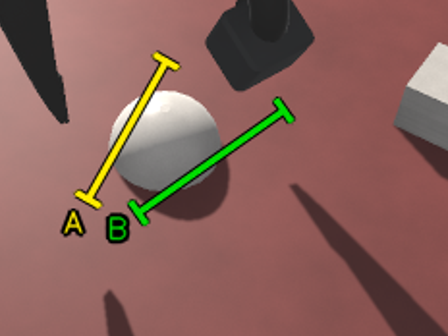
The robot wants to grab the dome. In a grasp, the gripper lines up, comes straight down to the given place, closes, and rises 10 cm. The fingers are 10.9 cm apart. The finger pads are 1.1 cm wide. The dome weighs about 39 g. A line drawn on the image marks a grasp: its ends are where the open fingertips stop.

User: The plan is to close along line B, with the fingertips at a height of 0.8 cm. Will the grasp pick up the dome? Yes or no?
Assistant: No
